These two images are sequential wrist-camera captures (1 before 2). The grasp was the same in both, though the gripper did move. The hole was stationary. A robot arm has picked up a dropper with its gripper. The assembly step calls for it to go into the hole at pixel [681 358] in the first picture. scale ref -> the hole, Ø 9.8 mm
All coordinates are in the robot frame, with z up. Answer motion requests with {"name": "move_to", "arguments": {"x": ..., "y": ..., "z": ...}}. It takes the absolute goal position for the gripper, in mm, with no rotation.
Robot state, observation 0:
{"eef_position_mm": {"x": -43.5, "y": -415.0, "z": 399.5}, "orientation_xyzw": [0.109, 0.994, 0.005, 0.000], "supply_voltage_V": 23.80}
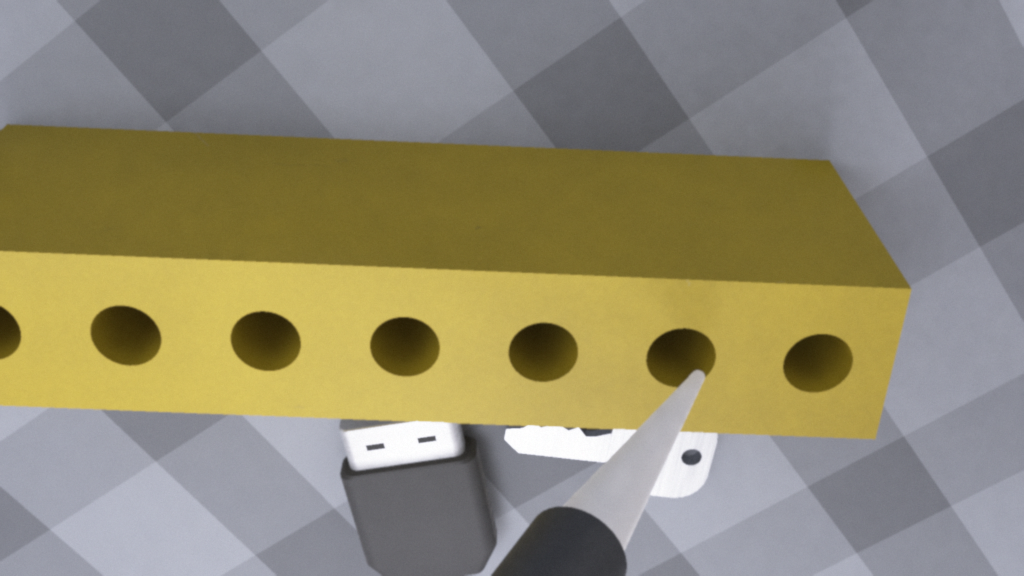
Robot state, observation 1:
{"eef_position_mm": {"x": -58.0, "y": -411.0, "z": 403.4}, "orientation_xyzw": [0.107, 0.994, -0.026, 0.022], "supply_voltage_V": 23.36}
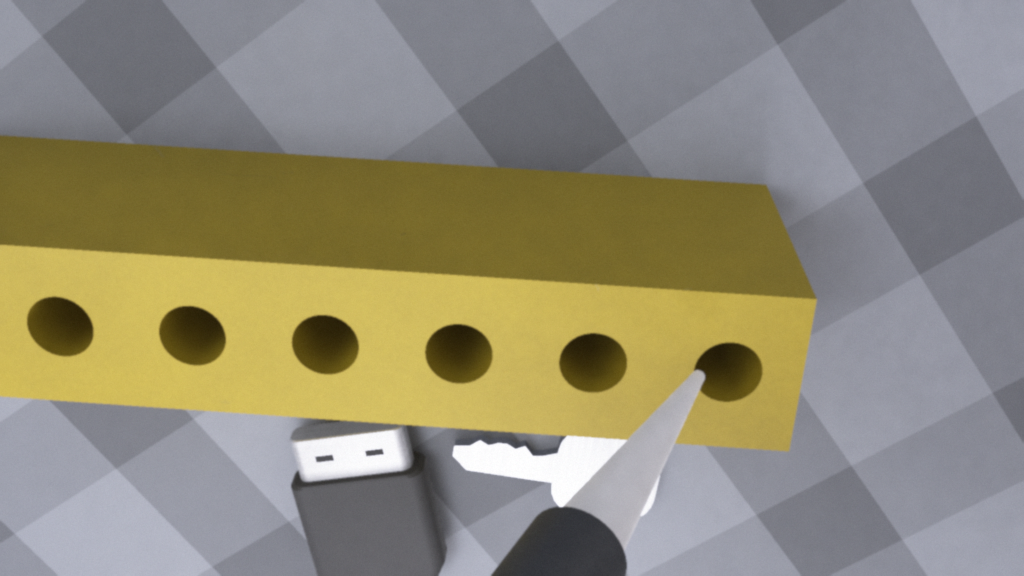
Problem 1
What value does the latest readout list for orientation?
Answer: [0.107, 0.994, -0.026, 0.022]

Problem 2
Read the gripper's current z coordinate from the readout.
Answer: 403.4

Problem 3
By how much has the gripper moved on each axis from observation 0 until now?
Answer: {"x": -14.5, "y": 4.0, "z": 3.9}
